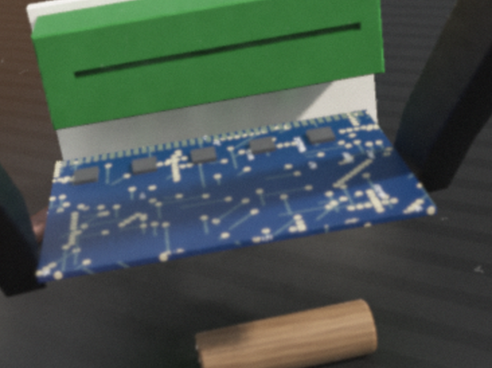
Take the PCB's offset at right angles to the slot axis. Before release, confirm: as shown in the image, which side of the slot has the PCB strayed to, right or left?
Left
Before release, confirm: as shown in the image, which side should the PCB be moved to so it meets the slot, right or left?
Right
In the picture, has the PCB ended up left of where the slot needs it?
Yes
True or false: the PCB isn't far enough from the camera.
False
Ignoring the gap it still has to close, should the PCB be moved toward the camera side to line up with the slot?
Yes
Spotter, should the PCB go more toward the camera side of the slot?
Yes
